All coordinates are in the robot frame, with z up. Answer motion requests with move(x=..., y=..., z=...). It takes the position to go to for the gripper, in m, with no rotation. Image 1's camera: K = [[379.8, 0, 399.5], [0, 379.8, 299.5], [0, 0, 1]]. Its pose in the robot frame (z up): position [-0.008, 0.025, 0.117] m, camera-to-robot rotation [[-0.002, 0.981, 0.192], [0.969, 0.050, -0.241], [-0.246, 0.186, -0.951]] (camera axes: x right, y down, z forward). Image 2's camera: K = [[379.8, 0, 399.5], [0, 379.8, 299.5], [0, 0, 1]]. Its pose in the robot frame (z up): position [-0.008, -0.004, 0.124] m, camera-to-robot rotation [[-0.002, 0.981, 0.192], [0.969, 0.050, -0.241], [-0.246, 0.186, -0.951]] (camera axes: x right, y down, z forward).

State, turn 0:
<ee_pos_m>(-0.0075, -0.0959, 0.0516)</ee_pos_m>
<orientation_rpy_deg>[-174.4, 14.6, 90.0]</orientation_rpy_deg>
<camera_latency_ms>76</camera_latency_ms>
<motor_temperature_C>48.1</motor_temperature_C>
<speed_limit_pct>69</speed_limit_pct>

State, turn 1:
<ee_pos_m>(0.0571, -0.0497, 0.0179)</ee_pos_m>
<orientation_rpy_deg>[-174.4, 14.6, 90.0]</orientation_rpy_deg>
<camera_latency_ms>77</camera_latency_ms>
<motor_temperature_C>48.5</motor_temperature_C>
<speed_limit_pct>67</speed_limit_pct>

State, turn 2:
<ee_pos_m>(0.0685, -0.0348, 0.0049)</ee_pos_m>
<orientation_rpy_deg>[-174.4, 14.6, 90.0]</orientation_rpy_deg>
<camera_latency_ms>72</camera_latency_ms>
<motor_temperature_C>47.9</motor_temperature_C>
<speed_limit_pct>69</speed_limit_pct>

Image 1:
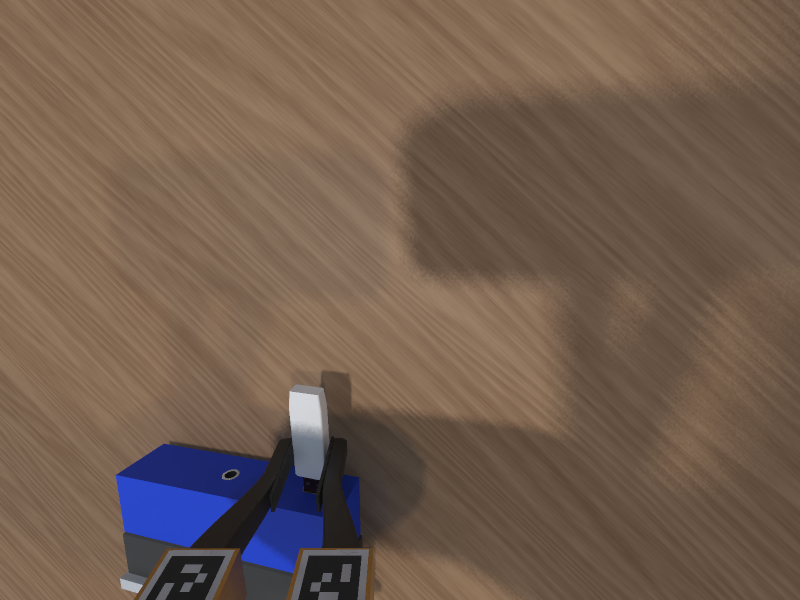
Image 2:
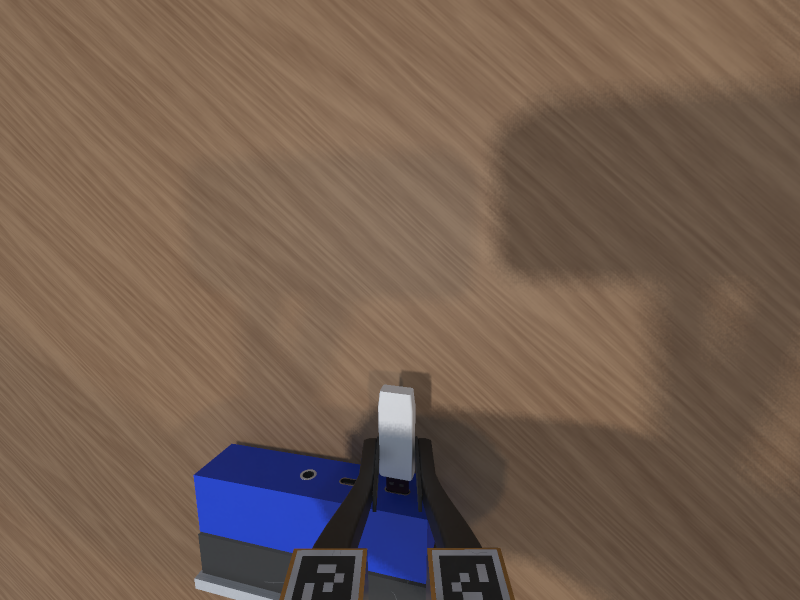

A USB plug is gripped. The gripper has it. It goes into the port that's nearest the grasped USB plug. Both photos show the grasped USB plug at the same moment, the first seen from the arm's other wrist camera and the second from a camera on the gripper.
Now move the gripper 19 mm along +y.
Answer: move(x=0.0685, y=-0.0158, z=0.0049)
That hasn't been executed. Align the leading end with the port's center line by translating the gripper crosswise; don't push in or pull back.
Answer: move(x=0.0685, y=-0.0348, z=0.0050)
